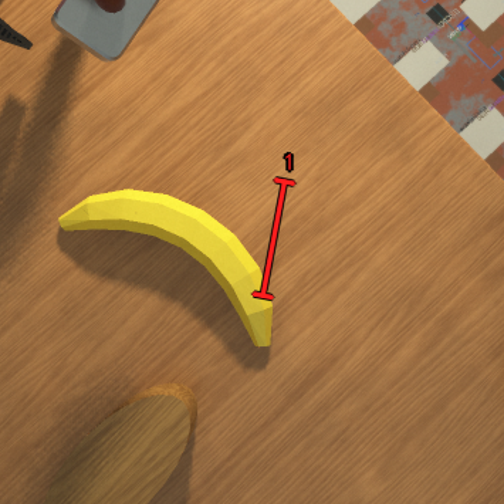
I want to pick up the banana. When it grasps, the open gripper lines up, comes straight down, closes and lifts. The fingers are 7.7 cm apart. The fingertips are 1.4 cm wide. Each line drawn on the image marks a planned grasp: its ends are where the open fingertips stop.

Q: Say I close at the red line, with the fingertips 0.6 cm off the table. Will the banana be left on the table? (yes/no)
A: yes
